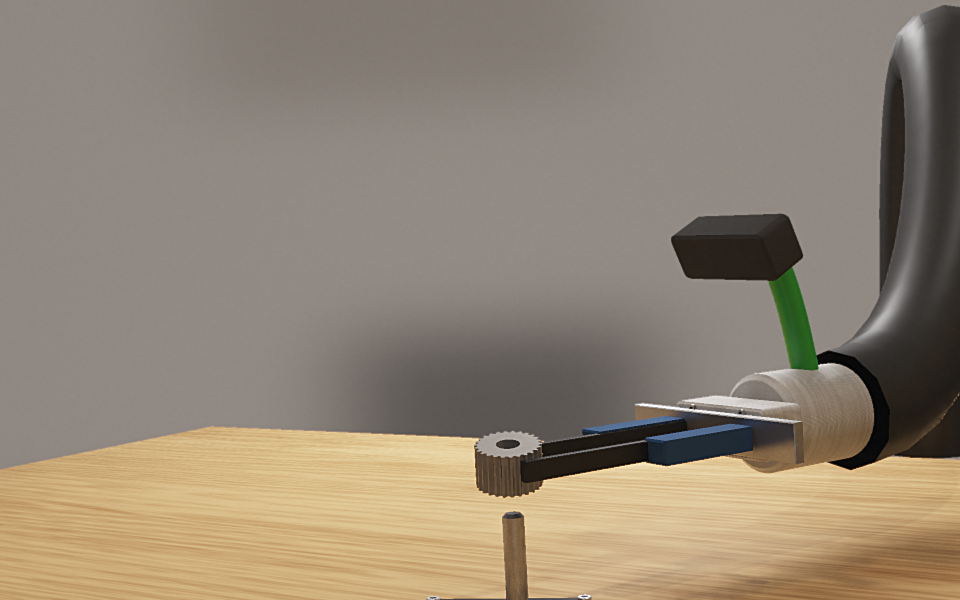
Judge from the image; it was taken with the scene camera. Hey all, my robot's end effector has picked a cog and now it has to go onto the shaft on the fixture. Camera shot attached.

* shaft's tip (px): [512, 512]
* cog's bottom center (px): [509, 483]
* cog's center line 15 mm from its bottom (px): [508, 451]
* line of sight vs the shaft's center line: 78.2°
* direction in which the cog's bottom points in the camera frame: [0.05, 0.96, 0.29]
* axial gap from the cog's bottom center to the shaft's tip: 11.8 mm
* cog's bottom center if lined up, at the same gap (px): [511, 485]
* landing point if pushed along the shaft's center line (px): [511, 510]
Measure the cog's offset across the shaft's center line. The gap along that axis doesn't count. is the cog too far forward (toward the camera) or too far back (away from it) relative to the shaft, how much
too far back, 5.8 mm
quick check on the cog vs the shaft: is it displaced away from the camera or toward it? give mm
away from the camera, 5.8 mm
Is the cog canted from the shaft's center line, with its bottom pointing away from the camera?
yes
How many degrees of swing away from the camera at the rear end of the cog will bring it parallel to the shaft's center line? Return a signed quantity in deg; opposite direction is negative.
14.0
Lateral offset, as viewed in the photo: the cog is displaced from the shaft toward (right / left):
Left
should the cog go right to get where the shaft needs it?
yes
